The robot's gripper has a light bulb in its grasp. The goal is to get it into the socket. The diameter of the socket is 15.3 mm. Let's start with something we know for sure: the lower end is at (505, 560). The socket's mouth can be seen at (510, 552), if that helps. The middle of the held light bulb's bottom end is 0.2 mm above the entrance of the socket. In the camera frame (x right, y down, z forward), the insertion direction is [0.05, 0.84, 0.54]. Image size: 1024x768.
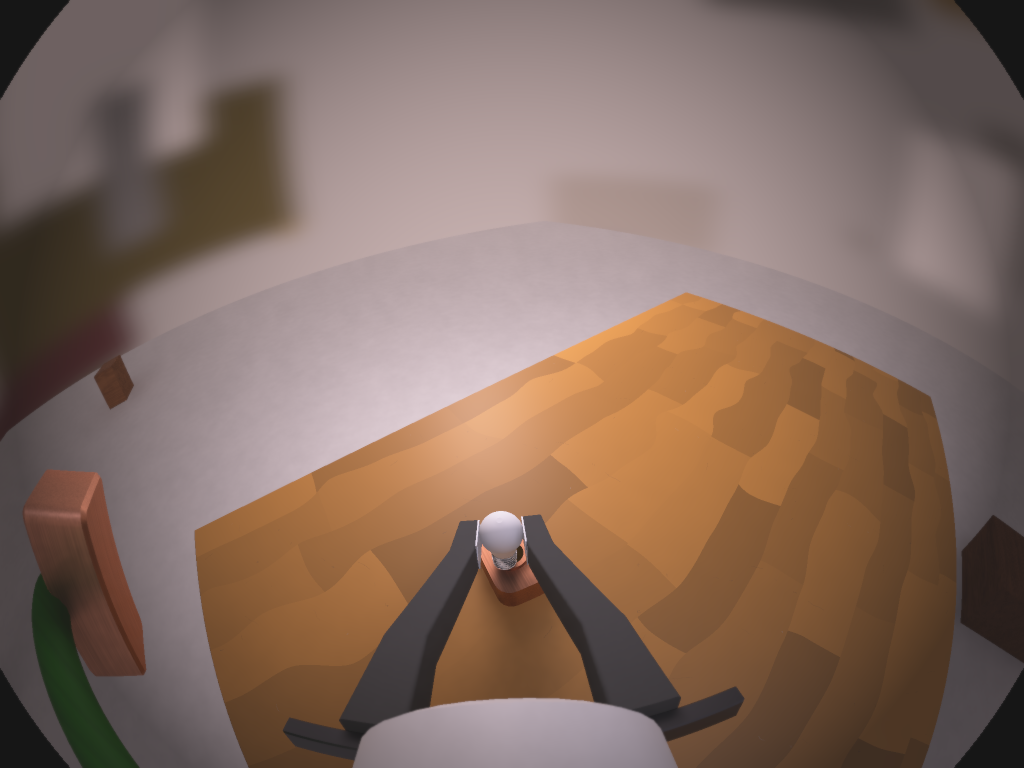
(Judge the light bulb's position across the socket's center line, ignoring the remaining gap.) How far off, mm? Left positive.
3.3 mm

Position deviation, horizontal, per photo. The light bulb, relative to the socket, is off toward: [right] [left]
Left

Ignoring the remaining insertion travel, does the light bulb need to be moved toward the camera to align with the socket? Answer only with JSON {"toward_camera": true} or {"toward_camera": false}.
{"toward_camera": false}

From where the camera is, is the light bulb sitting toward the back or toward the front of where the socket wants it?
front

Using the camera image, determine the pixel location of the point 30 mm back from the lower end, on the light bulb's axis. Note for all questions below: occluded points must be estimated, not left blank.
(501, 531)

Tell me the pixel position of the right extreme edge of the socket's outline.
(523, 551)

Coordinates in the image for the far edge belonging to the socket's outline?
(508, 541)

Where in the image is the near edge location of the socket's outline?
(511, 564)

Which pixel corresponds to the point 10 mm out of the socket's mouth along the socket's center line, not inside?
(509, 543)

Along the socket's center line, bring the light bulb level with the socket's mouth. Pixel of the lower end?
(505, 560)
